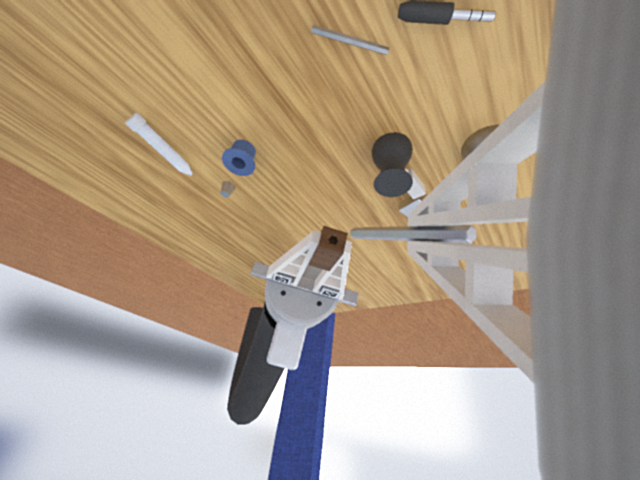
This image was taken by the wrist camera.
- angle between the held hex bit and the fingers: 27°
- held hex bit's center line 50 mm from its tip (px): (435, 233)
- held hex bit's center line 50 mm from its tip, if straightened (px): (399, 172)
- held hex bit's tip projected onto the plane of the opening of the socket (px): (342, 248)
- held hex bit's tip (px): (353, 233)
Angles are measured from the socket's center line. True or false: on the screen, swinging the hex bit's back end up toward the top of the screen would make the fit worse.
False
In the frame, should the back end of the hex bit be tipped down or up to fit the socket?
up
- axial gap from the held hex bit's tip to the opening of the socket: 21.2 mm
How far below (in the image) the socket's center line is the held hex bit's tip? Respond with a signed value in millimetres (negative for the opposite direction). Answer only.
+5.5
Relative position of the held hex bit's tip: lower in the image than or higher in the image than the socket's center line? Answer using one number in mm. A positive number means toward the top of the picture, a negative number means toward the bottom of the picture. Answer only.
-5.5
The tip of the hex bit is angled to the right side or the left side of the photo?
It is angled to the left side.
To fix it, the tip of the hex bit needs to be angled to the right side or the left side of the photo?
It needs to be angled to the right side.
